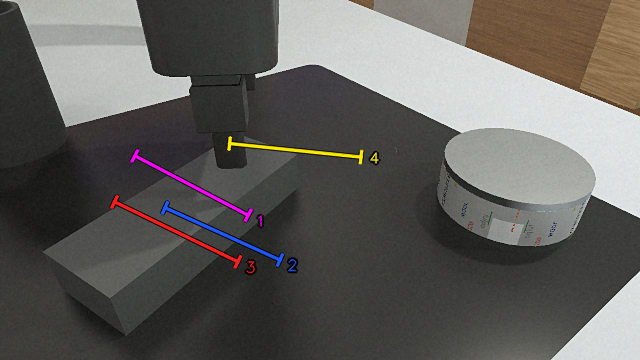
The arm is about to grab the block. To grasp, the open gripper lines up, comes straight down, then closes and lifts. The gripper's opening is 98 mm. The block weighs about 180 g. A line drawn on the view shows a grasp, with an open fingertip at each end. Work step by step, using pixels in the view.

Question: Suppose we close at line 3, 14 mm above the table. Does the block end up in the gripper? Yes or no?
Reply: Open fingertips: (114, 201) and (237, 261)
Way in: clear.
The fingers overlap it by 13 mm from their tips.
Width at the pads: 52 mm
Once gripped, the pads press on it head-on.
Weight: about 180 g
Center of mass: (192, 213), 17 mm horizontally from the middle of where it's gripped
The pads can hold that.
Answer: Yes
